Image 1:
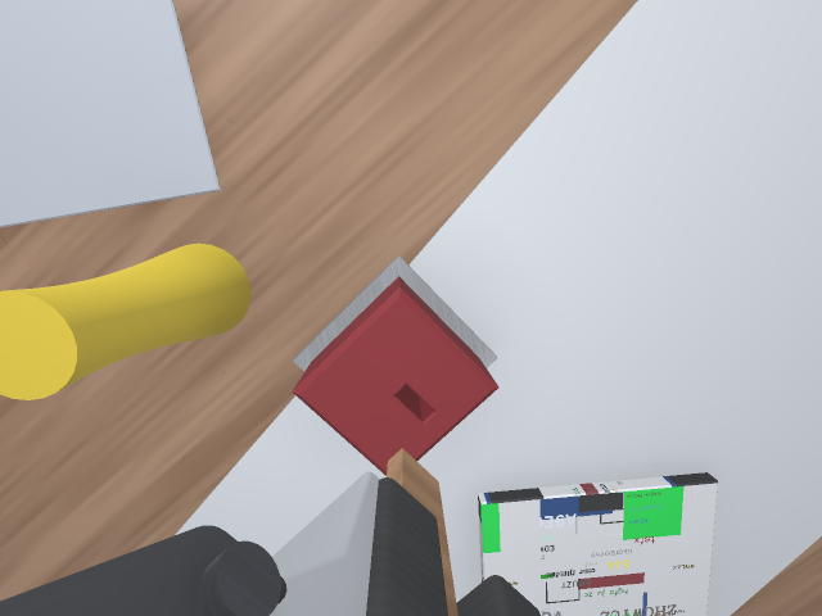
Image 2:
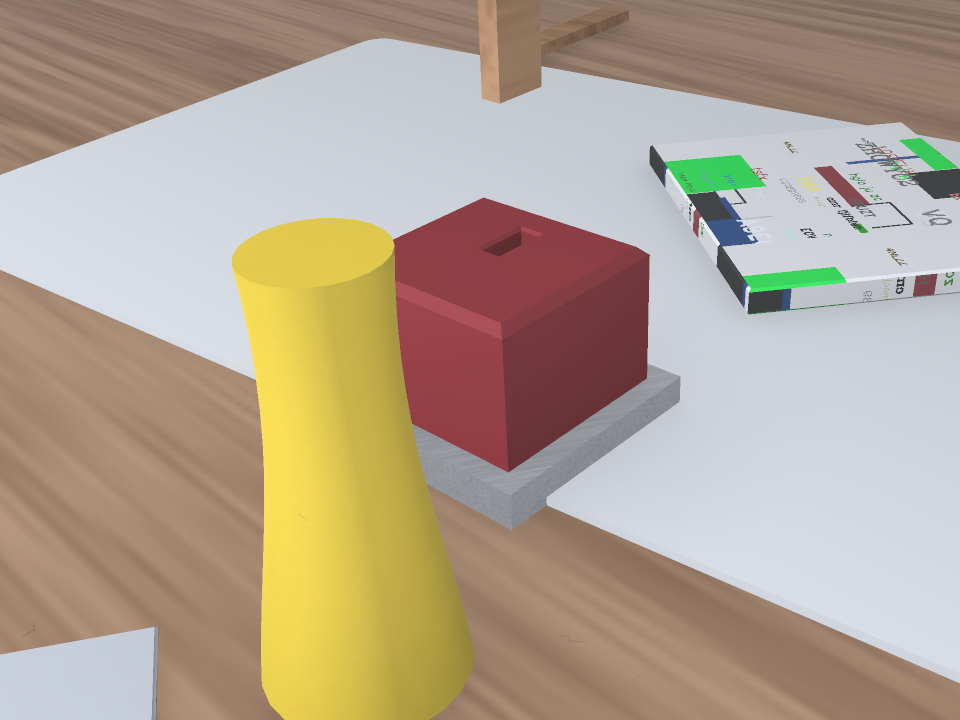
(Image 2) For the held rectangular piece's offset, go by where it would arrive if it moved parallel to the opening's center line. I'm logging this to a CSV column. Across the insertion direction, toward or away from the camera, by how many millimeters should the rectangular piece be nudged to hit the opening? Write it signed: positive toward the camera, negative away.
-1.6
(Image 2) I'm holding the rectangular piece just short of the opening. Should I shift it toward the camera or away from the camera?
I should shift it away from the camera.
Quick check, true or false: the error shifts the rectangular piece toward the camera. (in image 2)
True
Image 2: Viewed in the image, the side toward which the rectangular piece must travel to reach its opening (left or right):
Left
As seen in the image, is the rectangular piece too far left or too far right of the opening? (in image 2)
Too far right
